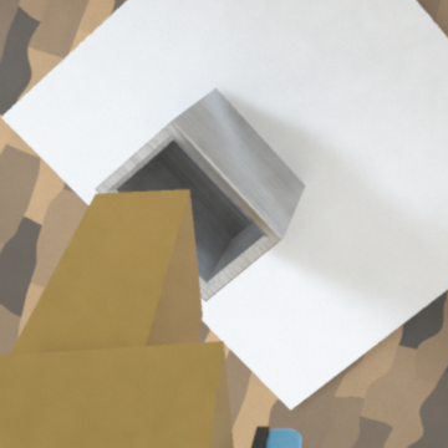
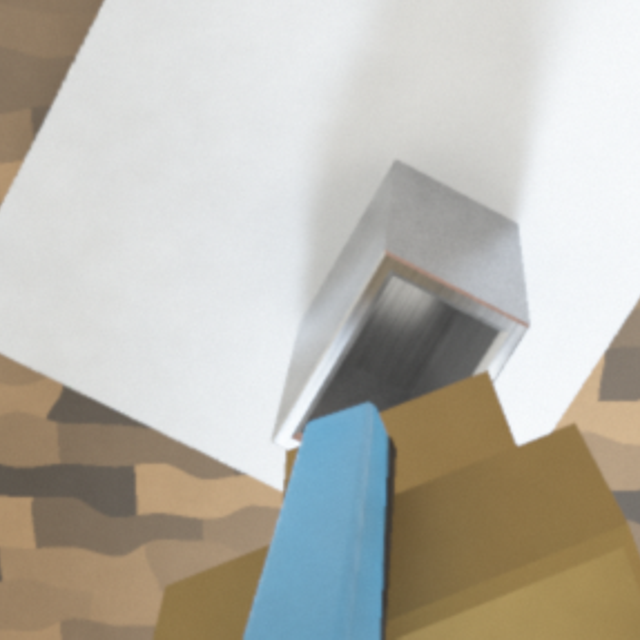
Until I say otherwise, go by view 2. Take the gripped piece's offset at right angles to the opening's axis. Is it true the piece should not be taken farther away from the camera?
Yes
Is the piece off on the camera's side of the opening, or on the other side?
the other side
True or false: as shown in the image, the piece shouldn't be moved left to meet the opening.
False
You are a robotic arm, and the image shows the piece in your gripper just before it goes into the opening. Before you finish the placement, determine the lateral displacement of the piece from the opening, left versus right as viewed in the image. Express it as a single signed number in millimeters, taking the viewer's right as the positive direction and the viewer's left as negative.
+2.3 mm
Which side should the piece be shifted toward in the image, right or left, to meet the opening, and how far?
Left, 2.3 mm
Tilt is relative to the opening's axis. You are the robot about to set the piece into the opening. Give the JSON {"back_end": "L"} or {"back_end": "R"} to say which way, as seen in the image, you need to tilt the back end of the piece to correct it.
{"back_end": "L"}
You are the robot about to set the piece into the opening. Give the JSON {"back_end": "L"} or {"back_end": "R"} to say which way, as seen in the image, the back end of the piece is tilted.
{"back_end": "R"}
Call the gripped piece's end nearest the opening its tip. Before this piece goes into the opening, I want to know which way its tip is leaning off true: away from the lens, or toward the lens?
Away from the lens
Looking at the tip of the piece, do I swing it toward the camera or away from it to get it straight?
Toward
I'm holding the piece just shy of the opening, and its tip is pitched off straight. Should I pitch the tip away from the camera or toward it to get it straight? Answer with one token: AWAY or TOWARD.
TOWARD
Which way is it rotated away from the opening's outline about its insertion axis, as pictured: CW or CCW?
CW
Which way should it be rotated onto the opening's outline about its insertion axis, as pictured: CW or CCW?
CCW
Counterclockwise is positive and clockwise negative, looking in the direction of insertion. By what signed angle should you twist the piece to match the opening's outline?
+40°
